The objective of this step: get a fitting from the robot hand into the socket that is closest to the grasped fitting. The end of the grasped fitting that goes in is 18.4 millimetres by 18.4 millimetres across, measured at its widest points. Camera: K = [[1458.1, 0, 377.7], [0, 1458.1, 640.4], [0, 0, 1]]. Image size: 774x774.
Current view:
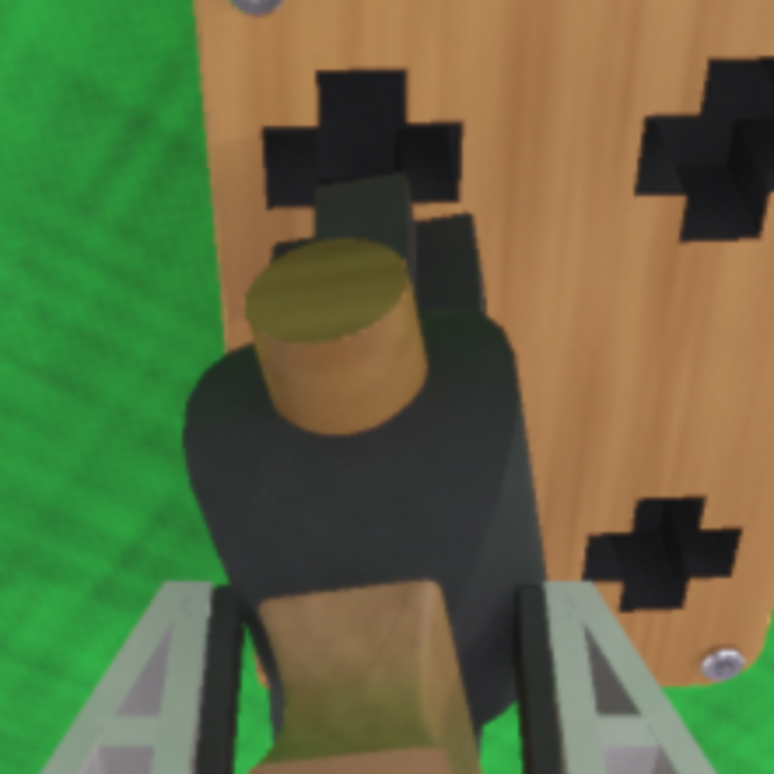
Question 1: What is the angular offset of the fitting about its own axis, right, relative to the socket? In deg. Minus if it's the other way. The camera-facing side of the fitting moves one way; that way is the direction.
-11

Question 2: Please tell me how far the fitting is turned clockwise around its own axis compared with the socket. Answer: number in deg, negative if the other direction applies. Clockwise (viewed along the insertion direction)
-11

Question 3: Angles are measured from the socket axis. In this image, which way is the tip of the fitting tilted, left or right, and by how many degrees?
Right, 4 degrees

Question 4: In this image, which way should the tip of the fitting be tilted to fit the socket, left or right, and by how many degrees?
Left, 4 degrees

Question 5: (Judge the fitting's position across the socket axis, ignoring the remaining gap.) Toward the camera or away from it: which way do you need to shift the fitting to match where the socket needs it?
Toward

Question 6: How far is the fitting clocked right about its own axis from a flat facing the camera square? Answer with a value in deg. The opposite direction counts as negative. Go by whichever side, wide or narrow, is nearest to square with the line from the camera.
-10

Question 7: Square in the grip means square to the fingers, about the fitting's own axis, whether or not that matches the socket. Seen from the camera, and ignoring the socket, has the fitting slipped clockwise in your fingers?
No

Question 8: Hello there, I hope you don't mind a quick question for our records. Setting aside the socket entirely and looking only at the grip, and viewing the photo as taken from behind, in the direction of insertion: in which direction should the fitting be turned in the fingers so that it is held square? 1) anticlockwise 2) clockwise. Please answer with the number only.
2

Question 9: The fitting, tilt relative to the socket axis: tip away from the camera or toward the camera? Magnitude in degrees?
toward, 4°

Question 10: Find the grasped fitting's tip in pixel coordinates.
(379, 262)

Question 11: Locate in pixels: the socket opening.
(363, 165)

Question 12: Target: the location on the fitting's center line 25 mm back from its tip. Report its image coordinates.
(379, 447)

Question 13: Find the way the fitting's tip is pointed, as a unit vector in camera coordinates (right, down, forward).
[0.00, -0.77, 0.64]

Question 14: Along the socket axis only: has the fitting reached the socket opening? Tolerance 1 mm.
no

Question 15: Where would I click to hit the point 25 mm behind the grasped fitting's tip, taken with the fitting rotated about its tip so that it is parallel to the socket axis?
(399, 430)

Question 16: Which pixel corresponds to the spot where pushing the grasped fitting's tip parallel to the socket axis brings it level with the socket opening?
(373, 208)

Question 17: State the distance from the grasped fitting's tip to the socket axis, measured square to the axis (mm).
4.6 mm
